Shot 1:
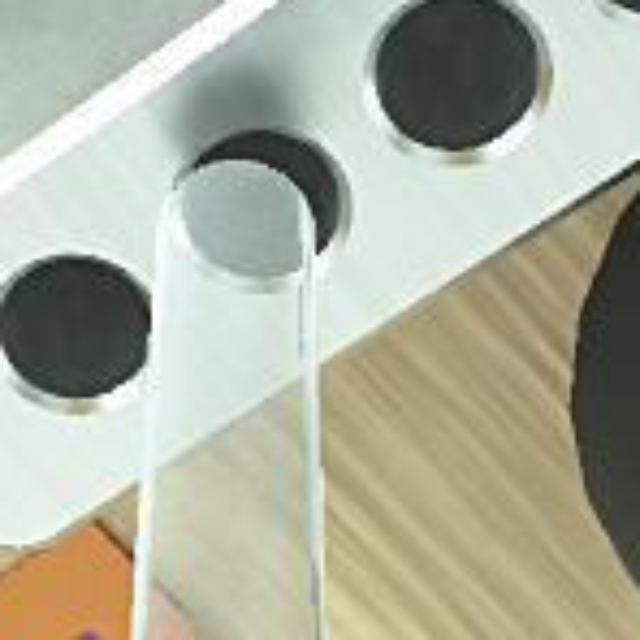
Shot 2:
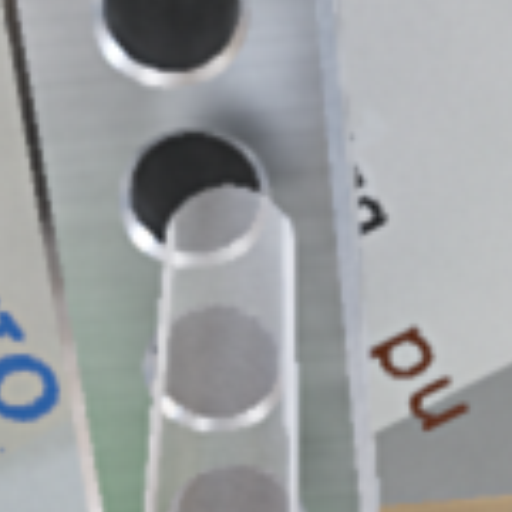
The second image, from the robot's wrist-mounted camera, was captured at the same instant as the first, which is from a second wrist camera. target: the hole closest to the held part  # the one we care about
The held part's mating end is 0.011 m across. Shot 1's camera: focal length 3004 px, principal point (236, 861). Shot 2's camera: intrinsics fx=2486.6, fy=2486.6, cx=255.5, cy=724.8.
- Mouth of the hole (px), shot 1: (260, 210)
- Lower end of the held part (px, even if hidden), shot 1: (235, 226)
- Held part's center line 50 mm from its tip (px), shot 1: (228, 617)
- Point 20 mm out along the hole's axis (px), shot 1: (260, 341)
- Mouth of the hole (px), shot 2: (194, 198)
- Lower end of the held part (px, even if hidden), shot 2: (230, 240)
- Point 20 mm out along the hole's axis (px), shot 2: (188, 307)
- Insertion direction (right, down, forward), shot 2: [0.01, -0.61, 0.79]
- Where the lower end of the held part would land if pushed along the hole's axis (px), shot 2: (231, 197)
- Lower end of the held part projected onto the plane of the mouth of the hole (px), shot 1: (236, 175)
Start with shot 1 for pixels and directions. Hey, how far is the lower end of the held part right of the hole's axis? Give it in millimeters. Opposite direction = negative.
-1.8
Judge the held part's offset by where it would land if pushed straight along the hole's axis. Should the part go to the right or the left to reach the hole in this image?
The right
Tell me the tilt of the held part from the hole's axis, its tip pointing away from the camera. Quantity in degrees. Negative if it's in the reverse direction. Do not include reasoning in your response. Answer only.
0
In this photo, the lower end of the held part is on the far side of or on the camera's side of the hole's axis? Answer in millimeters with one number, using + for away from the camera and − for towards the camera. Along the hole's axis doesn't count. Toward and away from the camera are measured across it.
-2.7
